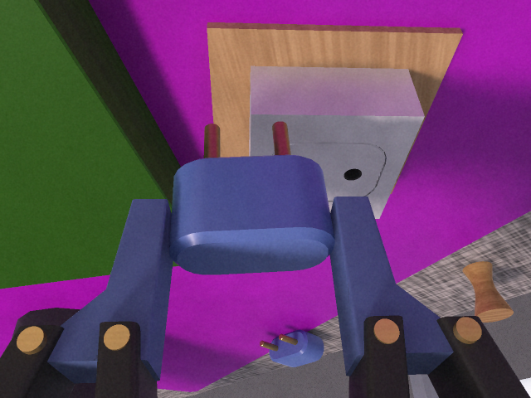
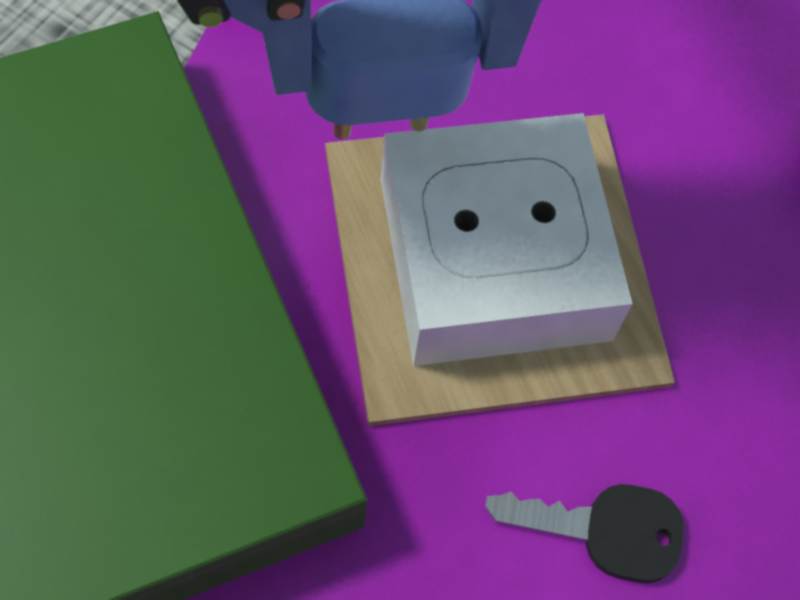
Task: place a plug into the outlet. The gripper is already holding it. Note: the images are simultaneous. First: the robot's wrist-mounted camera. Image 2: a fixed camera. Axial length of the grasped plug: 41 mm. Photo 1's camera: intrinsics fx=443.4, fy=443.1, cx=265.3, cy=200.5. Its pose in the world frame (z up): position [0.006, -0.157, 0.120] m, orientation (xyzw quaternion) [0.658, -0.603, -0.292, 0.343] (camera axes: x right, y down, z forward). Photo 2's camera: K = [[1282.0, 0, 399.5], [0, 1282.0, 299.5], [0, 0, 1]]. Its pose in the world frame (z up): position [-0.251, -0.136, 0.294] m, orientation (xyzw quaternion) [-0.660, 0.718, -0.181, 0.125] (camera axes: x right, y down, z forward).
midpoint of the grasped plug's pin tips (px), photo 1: [246, 126]
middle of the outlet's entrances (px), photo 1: [324, 174]
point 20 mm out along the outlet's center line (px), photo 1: [331, 224]
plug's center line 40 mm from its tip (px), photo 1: [253, 252]
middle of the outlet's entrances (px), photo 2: [505, 216]
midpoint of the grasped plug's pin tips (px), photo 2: [380, 128]
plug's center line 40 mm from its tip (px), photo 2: [396, 31]
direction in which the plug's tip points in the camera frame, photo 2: [-0.10, 0.40, 0.91]
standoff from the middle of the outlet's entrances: 4.0 mm
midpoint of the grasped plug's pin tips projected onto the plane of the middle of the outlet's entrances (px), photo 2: [379, 137]
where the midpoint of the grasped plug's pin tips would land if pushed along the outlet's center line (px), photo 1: [246, 116]
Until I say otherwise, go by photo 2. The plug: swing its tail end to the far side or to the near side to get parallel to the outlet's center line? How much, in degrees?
far side, 1 degree
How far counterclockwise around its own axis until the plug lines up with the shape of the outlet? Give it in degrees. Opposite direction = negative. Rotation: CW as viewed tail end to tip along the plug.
-1
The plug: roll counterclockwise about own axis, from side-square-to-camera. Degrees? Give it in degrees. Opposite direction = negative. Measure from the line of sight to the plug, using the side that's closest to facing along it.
18
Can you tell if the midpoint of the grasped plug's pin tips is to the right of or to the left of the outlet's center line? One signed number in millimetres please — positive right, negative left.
-33.4
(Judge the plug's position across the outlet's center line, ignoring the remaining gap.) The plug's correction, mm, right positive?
33.4 mm
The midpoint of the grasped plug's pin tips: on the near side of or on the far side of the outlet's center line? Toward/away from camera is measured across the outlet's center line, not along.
far side
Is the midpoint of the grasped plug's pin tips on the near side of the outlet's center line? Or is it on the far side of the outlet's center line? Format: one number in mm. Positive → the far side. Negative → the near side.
15.9
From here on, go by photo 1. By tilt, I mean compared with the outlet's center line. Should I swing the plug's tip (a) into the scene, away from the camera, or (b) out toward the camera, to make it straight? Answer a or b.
a
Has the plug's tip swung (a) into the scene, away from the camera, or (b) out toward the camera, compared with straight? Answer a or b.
b
